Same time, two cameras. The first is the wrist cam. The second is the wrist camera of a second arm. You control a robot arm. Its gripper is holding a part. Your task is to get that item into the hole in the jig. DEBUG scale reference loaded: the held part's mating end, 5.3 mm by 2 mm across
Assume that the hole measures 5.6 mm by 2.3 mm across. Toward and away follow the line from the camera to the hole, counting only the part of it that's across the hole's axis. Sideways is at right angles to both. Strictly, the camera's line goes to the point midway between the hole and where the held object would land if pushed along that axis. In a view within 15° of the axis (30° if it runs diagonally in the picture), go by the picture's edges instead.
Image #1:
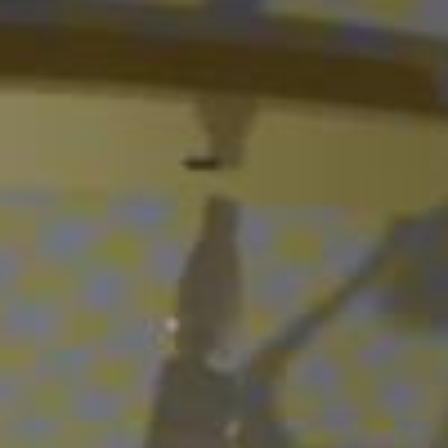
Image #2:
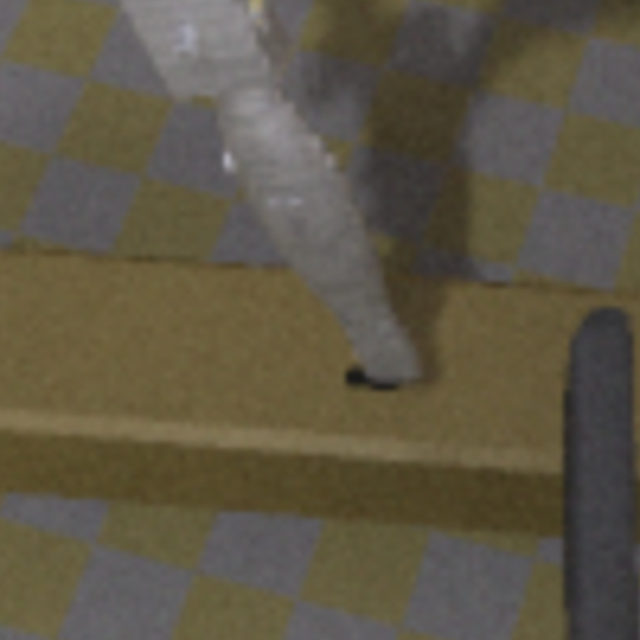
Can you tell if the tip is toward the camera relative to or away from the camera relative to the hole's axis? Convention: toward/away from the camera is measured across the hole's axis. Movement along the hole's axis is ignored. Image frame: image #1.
away
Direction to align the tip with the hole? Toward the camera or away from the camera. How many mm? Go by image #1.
toward, 3.3 mm
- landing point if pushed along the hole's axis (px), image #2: [398, 401]
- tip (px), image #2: [397, 372]
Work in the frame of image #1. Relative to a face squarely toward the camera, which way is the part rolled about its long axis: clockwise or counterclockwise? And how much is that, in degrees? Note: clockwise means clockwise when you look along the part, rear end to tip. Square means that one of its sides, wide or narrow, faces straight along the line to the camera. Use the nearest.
Can't tell exactly from this view: probably between 26.0 degrees clockwise and 14.0 degrees counterclockwise. A closer look or another angle would help.
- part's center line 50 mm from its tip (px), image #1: [190, 425]
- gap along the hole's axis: 5.8 mm
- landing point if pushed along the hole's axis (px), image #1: [215, 177]
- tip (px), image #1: [223, 202]
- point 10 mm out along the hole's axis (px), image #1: [215, 208]
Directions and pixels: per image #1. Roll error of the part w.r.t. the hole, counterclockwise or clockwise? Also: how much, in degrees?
Hard to tell from this view: probably between 26.0 degrees clockwise and 5.0 degrees counterclockwise. I'd look again from closer, or from another side.
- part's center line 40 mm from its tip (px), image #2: [241, 85]
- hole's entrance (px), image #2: [373, 378]
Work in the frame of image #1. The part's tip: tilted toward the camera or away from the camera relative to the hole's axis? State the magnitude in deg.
away, 14.3 degrees
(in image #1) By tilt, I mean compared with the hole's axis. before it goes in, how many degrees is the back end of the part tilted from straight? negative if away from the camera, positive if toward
+14.3°
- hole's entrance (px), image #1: [202, 164]
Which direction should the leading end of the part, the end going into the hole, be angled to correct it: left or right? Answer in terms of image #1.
left
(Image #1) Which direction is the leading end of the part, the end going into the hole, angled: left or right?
right
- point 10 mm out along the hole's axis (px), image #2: [369, 326]
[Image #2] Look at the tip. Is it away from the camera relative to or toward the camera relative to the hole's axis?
toward
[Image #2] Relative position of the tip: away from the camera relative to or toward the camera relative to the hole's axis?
toward
